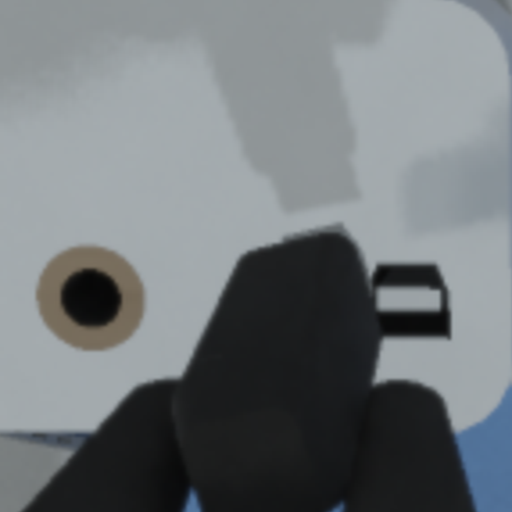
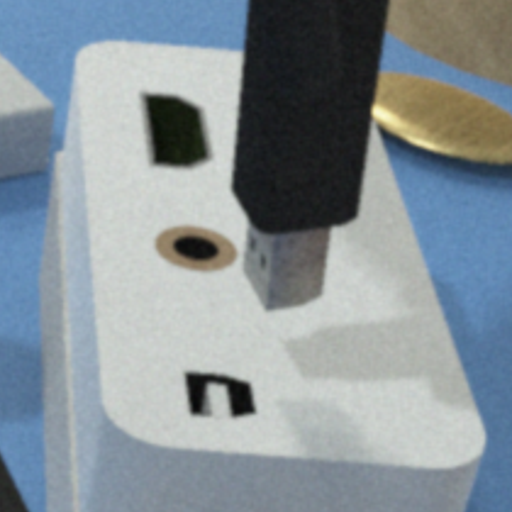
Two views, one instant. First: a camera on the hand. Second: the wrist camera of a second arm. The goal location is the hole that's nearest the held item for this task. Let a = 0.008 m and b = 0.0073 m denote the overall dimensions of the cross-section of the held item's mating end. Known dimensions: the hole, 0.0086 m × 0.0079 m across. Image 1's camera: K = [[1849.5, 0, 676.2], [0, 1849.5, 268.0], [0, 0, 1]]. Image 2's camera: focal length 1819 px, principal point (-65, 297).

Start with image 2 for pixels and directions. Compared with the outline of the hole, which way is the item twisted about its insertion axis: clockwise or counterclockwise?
It's twisted counterclockwise.
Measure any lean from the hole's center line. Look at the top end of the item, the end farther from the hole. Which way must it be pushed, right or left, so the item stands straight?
Right
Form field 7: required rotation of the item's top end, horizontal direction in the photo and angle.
Right, 5°
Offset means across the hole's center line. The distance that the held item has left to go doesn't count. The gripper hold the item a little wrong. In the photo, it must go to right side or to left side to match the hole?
Left side
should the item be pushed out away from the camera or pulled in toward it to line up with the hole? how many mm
pulled in toward the camera, 7.6 mm
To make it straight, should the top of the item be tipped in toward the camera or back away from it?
It should be tipped 6 degrees back away from the camera.
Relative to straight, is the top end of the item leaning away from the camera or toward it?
It leans 6 degrees toward the camera.
